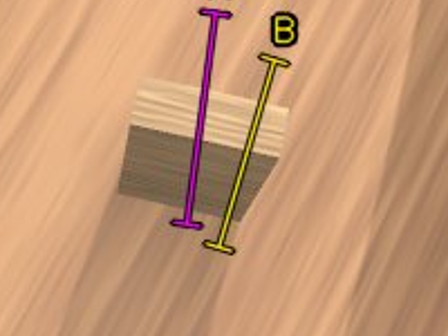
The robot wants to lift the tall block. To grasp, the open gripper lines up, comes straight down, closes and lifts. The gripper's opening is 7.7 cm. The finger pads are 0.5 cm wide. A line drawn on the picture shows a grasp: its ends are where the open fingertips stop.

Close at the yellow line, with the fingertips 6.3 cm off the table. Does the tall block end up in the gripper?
Yes.
